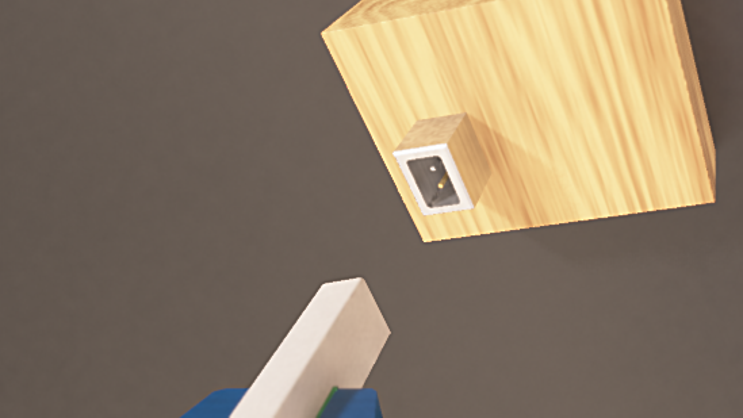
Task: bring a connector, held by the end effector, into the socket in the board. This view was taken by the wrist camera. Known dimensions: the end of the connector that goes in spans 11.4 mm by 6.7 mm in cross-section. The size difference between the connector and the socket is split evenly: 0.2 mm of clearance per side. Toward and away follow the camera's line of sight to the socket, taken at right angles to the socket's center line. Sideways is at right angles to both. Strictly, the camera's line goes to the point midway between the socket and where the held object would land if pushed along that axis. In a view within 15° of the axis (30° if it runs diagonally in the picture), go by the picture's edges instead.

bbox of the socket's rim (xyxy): [404, 154, 461, 208]
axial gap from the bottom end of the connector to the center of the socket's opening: 29.9 mm
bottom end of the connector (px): (357, 308)
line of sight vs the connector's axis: 50°
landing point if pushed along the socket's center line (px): (434, 182)
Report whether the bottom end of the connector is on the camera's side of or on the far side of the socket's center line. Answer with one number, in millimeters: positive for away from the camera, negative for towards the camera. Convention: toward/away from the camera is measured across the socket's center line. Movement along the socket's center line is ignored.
-0.1
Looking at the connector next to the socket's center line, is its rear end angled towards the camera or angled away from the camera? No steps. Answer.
towards
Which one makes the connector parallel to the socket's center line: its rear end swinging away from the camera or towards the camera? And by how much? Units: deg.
away, 4°
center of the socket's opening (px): (433, 182)
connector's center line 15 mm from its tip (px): (304, 396)
